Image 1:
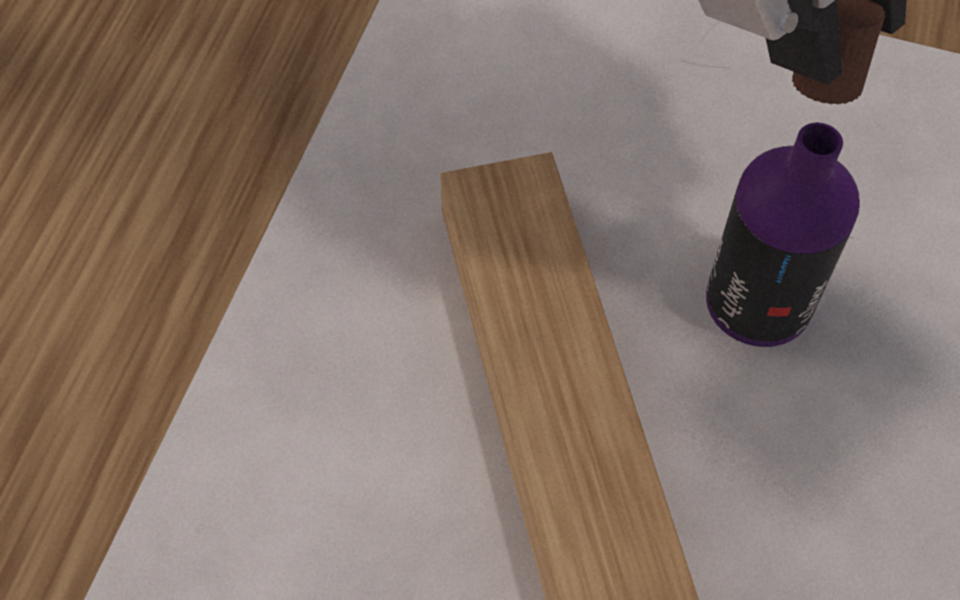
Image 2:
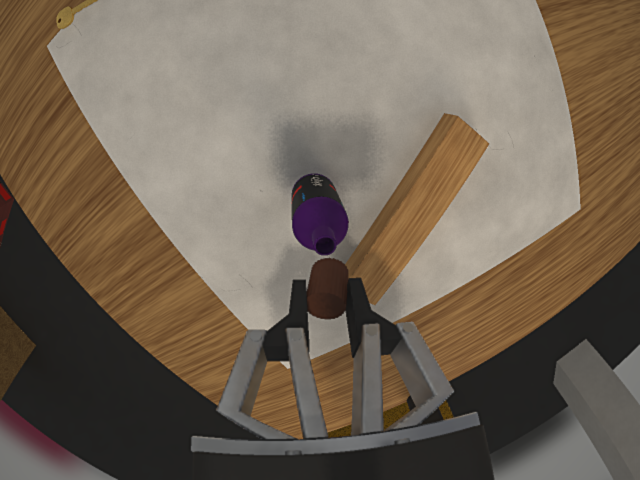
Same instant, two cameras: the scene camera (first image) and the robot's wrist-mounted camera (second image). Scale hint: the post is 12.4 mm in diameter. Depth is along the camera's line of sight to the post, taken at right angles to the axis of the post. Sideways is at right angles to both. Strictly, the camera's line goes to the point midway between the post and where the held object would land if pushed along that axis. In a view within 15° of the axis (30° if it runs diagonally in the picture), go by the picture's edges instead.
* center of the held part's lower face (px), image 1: (827, 84)
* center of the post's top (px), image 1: (820, 139)
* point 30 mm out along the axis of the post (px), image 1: (848, 66)
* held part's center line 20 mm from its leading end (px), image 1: (845, 16)
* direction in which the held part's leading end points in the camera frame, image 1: [-0.04, 0.72, 0.70]
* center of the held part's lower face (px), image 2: (329, 272)
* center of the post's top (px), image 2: (325, 245)
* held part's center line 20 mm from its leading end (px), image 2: (325, 303)
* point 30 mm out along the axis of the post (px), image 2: (332, 277)
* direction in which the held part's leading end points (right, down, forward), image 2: [0.12, -0.60, 0.79]
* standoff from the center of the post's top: 20.1 mm
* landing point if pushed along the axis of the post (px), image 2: (325, 251)
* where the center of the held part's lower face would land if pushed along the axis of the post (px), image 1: (809, 132)
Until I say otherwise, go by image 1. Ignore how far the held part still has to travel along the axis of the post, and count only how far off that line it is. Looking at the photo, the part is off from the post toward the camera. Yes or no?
No
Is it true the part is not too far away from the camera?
No
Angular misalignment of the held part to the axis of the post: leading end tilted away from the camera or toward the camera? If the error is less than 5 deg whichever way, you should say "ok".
toward
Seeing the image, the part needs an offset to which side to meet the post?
The right
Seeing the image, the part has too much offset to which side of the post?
The left
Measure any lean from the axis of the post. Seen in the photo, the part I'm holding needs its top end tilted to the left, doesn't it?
No
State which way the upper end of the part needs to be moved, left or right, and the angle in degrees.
Right, 4 degrees
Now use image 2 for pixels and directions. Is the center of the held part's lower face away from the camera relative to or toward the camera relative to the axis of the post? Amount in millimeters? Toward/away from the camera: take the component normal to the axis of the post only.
away, 3.6 mm
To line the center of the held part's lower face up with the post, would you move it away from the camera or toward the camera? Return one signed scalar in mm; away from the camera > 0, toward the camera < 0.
-3.6
